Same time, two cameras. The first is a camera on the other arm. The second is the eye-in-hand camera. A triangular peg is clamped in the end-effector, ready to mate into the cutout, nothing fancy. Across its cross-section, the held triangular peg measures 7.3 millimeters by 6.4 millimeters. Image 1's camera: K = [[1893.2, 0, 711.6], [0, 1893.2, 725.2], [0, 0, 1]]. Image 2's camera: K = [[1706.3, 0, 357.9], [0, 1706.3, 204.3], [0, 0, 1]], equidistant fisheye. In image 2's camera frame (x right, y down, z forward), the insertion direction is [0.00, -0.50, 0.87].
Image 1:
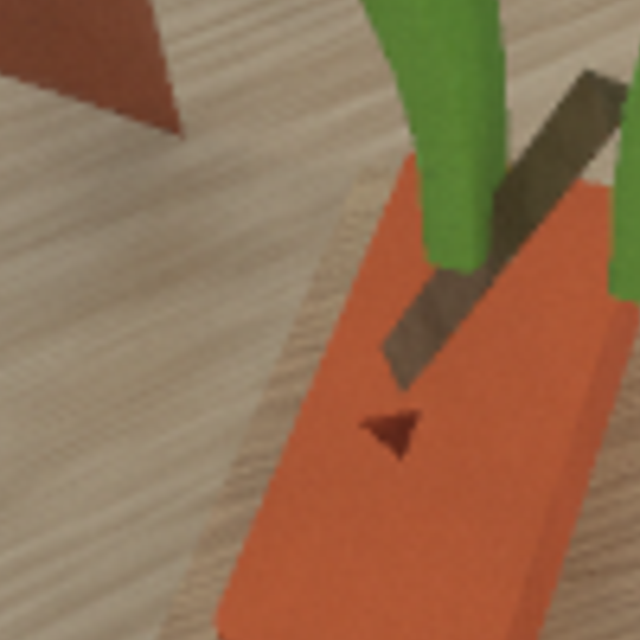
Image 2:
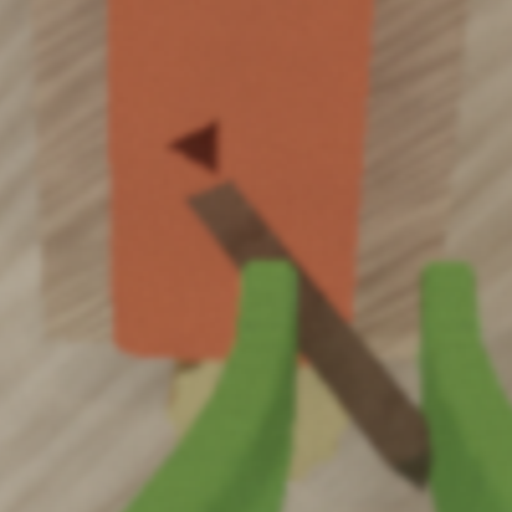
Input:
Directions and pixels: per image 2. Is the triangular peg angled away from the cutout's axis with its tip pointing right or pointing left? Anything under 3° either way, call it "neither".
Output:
Left
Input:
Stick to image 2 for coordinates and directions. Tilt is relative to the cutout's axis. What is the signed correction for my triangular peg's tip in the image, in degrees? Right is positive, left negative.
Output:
26°
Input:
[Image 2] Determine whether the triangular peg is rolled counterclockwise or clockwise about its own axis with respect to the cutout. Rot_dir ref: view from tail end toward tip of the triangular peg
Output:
Clockwise
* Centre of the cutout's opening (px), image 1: (393, 429)
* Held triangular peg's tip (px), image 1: (404, 367)
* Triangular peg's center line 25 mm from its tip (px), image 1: (477, 273)
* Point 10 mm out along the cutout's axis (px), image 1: (387, 384)
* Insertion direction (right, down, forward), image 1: [-0.07, 0.46, 0.89]
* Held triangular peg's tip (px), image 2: (210, 201)
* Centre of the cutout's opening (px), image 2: (199, 148)
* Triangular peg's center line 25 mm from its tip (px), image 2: (283, 294)
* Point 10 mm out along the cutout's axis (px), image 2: (193, 181)
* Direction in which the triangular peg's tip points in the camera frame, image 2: [-0.44, -0.48, 0.76]
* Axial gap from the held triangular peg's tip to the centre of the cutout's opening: 14.9 mm
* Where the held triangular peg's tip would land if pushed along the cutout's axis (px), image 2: (218, 150)
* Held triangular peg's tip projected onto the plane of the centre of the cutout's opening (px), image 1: (413, 434)
